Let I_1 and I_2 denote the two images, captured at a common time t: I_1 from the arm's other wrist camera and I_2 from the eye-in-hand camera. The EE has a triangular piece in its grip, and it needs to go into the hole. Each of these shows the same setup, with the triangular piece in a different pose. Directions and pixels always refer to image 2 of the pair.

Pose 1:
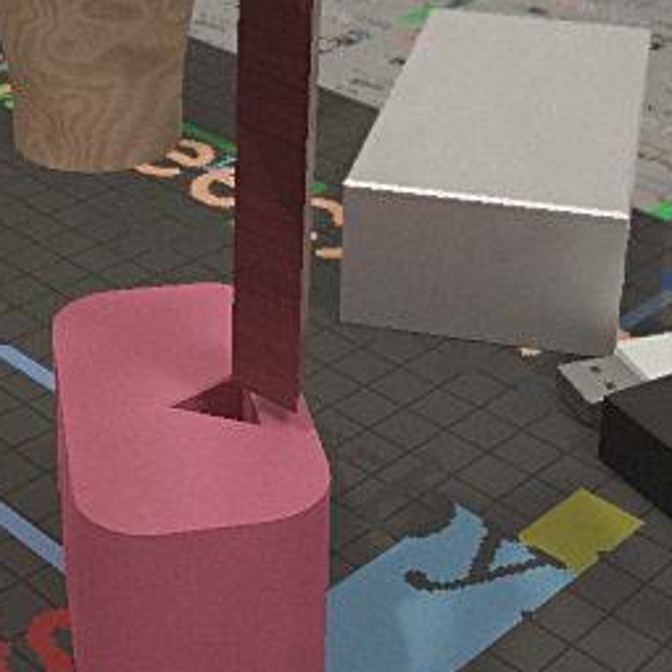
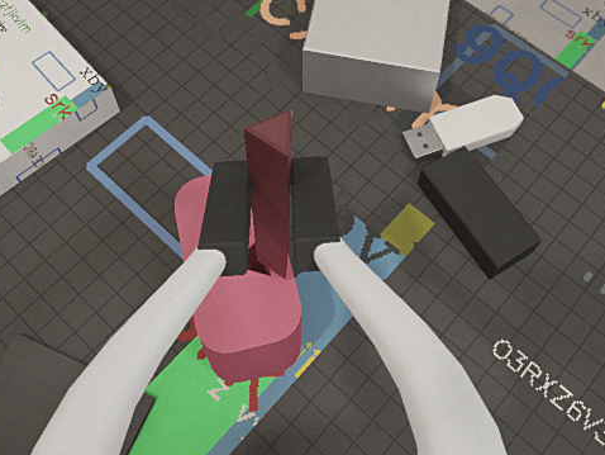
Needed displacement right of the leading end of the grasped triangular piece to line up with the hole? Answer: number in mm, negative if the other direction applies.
-6.6

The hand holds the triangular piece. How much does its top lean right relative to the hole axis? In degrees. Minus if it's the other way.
0.7

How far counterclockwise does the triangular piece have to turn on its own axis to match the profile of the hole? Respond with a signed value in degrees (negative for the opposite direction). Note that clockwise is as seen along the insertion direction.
18.1

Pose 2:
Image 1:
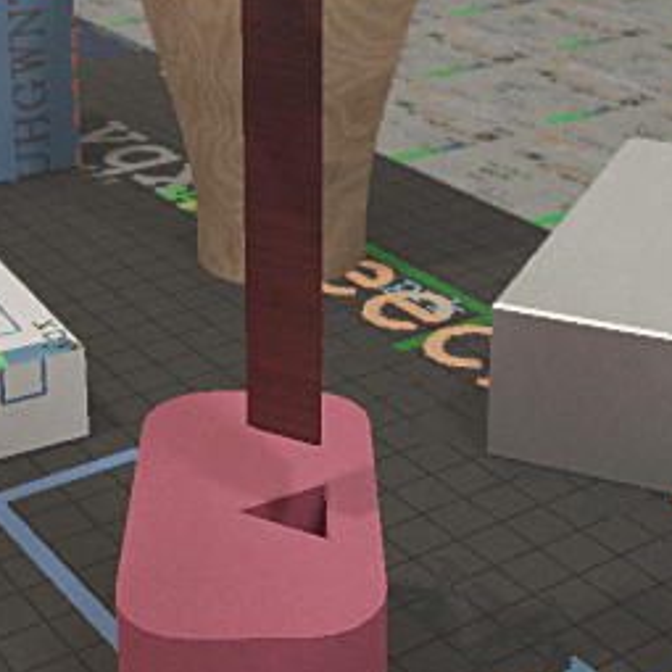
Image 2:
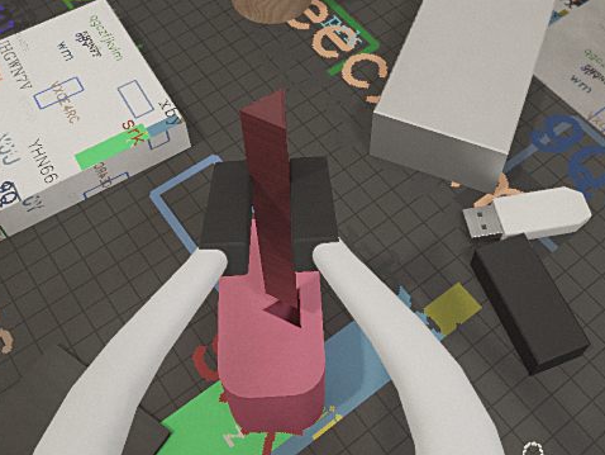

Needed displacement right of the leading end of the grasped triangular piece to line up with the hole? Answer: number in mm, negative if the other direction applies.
0.0

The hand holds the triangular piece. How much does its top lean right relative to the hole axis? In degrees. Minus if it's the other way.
0.0

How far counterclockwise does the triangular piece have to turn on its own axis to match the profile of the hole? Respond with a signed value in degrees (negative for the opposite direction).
0.0

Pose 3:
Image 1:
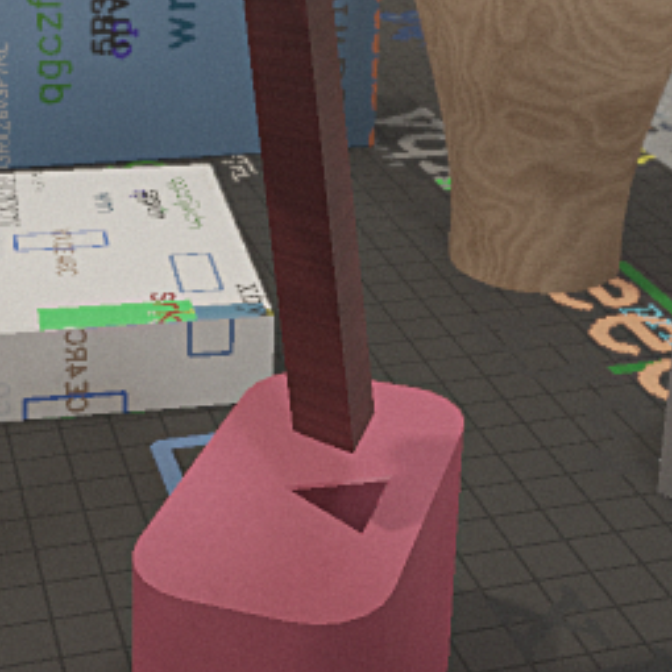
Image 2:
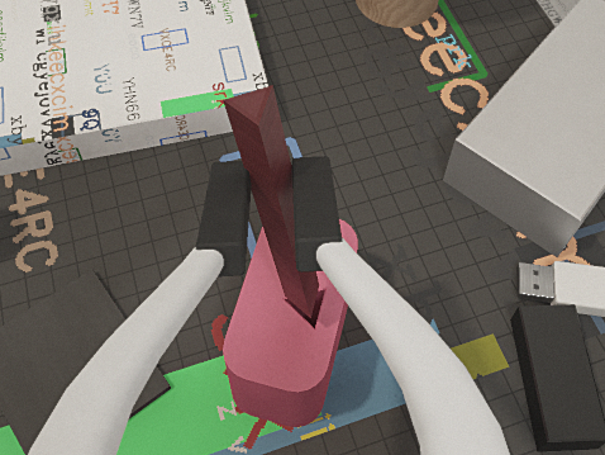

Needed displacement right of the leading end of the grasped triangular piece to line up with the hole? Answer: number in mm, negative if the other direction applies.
0.9

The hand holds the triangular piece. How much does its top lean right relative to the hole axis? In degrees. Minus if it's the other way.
-7.8

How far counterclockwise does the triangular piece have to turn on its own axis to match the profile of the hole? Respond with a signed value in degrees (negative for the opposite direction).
-1.1

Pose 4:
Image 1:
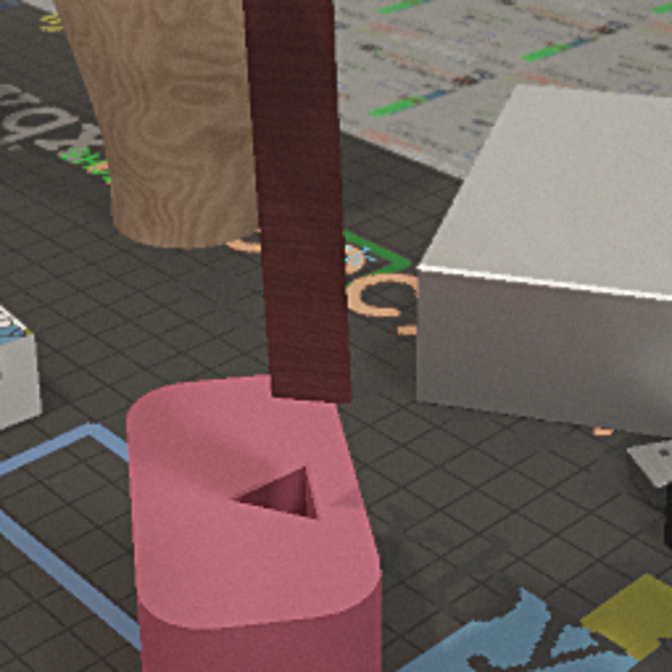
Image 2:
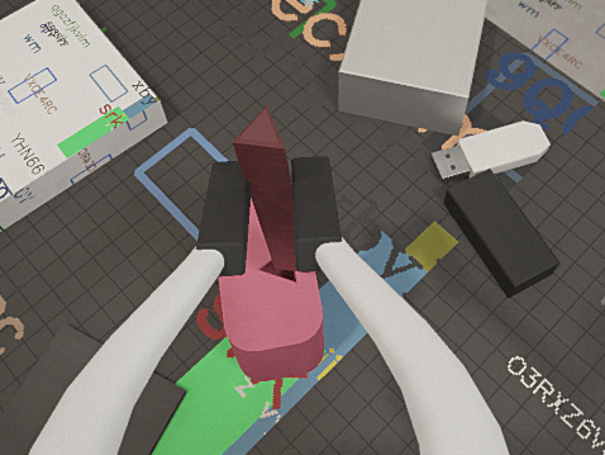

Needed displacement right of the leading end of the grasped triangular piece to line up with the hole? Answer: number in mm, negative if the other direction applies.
-3.9

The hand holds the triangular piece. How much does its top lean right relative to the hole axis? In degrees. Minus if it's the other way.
-2.1

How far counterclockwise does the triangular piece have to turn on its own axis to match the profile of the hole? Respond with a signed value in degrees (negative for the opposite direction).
-10.5

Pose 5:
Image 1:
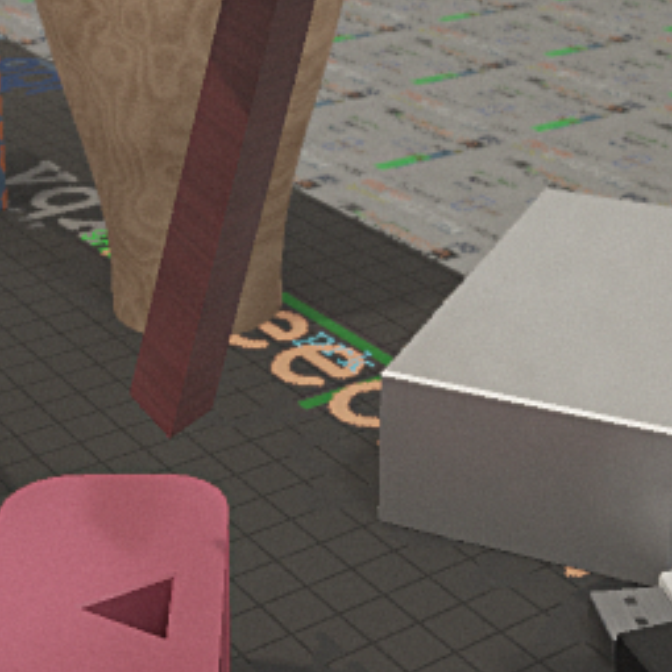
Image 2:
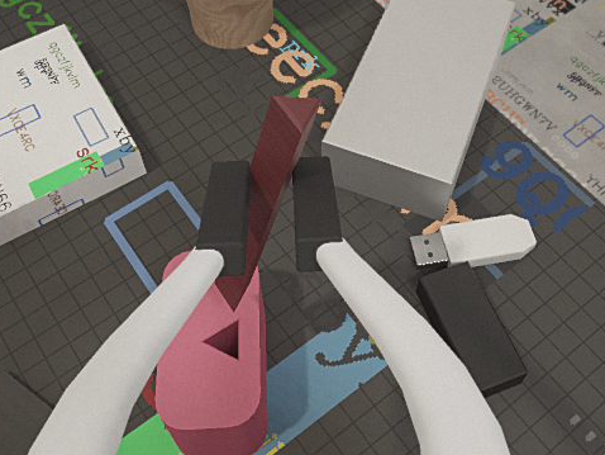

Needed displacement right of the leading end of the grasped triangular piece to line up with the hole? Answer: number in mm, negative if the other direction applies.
-4.9

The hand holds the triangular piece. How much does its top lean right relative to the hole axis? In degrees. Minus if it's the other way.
13.4

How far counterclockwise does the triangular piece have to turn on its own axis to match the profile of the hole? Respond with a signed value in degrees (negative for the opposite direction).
26.9

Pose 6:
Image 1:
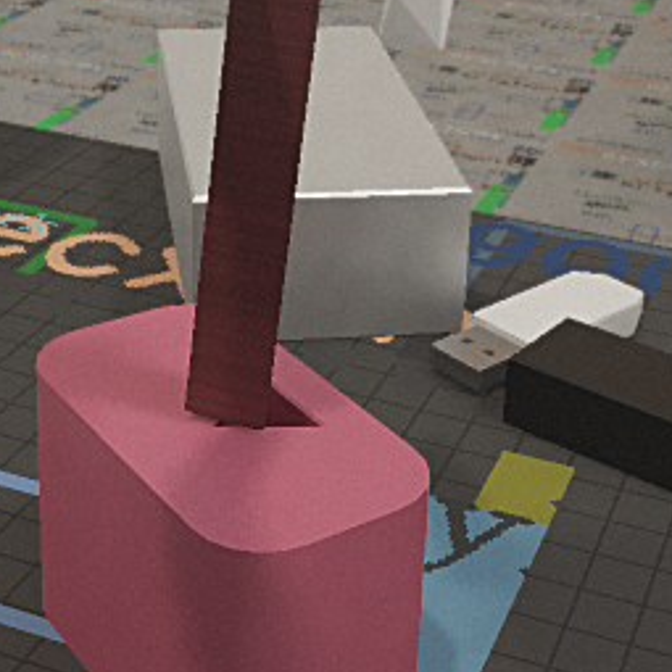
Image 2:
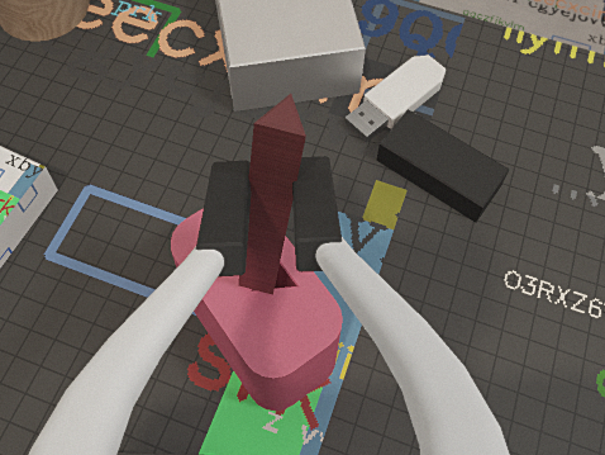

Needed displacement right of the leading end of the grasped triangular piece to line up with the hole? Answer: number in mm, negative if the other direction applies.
4.7

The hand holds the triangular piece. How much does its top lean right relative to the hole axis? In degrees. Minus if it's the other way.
5.1

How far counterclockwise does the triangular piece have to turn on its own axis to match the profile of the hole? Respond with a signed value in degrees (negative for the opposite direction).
19.1
